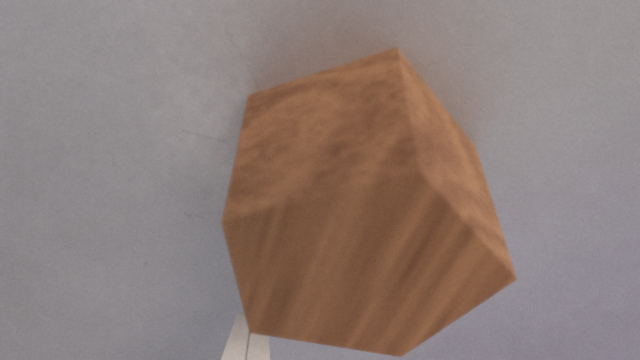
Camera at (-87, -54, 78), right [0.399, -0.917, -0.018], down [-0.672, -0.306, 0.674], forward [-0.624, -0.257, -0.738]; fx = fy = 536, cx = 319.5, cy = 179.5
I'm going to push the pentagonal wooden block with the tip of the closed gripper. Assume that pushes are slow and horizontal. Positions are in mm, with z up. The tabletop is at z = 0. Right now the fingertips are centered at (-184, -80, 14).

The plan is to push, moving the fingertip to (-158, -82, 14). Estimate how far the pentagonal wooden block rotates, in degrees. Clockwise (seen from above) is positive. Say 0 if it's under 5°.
0
